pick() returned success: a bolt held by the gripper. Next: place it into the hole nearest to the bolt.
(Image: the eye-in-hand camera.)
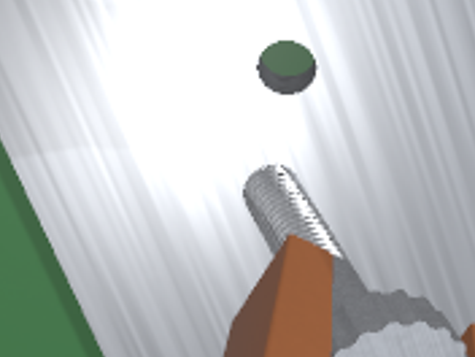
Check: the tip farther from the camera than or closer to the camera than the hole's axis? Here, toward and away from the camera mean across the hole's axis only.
farther
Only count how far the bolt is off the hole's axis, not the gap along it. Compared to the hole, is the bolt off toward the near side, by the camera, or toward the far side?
Toward the far side, 2 mm.
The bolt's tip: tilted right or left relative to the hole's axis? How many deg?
left, 19°
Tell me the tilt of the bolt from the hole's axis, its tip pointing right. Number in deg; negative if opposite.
-19
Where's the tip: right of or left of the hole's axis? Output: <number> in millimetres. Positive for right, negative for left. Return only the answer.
-1
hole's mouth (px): (286, 67)
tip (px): (270, 188)
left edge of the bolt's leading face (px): (242, 190)
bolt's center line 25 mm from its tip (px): (350, 326)
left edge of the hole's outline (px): (256, 65)
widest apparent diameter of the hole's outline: 60 px
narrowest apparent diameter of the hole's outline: 54 px
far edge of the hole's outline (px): (284, 94)
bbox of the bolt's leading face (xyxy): [242, 163, 297, 213]
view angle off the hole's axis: 24°
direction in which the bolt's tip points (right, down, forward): [-0.33, -0.42, 0.84]
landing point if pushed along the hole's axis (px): (279, 85)
